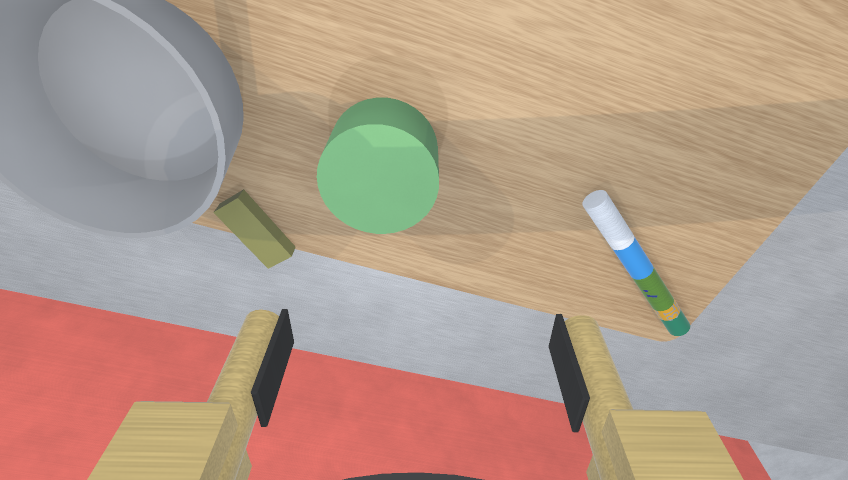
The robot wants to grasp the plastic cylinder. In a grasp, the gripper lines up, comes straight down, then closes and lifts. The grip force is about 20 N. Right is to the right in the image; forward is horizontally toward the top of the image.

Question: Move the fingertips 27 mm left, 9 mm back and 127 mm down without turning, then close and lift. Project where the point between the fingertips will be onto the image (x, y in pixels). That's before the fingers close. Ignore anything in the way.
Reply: (375, 172)

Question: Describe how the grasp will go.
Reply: It's held firmly, and lifts cleanly.
